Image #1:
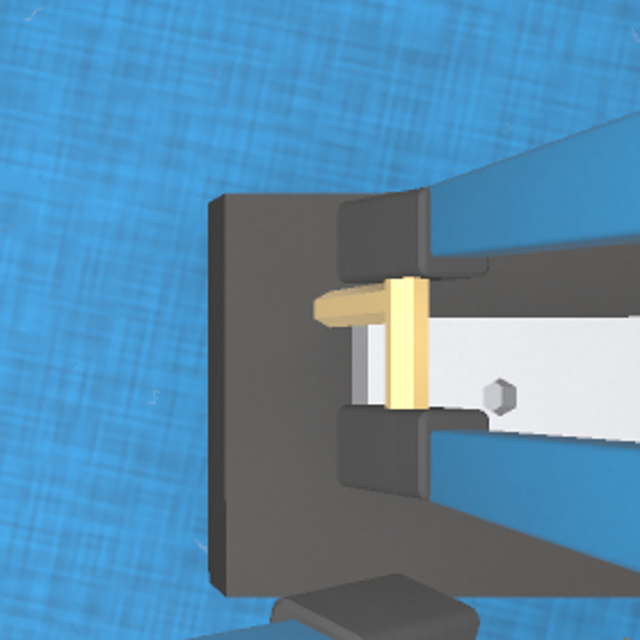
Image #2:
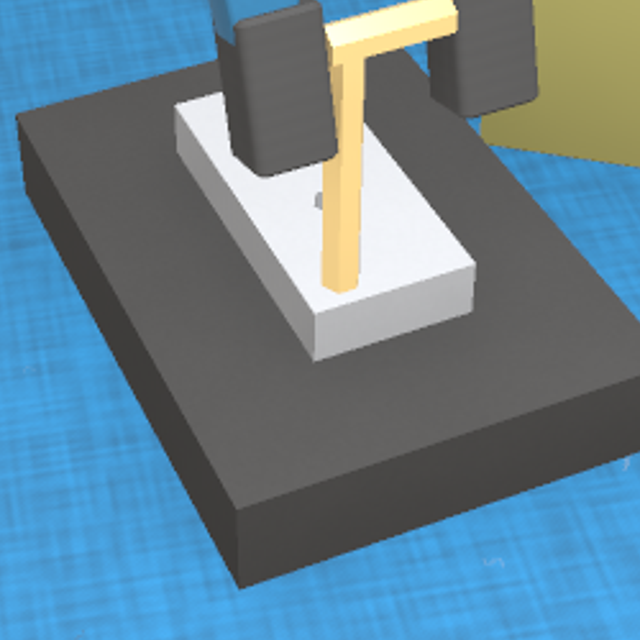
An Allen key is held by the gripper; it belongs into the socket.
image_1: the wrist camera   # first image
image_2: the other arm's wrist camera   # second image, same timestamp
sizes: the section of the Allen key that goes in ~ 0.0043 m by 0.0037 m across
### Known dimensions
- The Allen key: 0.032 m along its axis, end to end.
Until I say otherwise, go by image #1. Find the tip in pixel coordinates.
[329, 309]
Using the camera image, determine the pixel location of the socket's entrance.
[500, 397]
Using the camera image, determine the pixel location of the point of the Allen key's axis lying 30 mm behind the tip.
[406, 300]
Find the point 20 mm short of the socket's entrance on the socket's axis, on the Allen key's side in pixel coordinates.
[565, 402]
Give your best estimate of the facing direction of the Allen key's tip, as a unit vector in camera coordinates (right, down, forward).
[0.00, 0.00, 1.00]
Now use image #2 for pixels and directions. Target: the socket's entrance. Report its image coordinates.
[332, 200]
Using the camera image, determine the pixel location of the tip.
[340, 281]
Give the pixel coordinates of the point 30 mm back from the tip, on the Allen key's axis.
[345, 42]
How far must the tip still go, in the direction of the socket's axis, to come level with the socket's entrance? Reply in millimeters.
11.4 mm
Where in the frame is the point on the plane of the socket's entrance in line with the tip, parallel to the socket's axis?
[338, 360]
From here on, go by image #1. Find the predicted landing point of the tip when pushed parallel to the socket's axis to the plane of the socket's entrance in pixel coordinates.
[306, 312]
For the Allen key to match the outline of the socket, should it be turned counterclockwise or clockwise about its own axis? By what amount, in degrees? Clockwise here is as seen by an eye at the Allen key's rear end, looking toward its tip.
Counterclockwise, 0.1 deg
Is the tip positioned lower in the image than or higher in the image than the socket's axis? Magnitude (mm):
Higher, 10.6 mm
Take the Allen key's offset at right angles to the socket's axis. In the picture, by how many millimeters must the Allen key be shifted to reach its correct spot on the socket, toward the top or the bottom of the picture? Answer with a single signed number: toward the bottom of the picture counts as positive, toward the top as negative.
+10.6 mm
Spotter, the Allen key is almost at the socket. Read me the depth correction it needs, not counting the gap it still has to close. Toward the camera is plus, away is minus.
-24.5 mm
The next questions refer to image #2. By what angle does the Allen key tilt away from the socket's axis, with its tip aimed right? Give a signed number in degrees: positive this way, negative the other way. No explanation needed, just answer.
0.1
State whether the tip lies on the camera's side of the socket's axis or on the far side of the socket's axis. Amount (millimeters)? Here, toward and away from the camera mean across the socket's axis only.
Camera's side, 26.6 mm
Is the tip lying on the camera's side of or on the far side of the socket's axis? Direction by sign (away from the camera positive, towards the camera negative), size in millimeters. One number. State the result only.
-26.6
